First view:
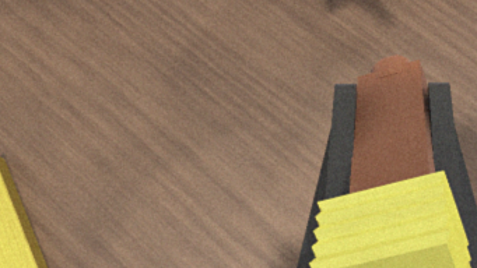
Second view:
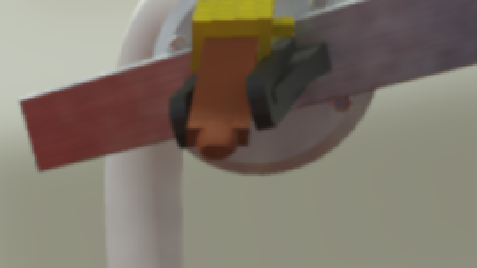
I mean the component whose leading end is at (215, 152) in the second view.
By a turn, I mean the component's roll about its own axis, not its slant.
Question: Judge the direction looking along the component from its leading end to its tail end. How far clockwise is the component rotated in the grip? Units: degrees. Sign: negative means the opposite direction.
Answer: 16.5
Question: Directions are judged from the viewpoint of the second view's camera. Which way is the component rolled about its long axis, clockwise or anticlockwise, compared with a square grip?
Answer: Clockwise
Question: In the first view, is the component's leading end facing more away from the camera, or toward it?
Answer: Away
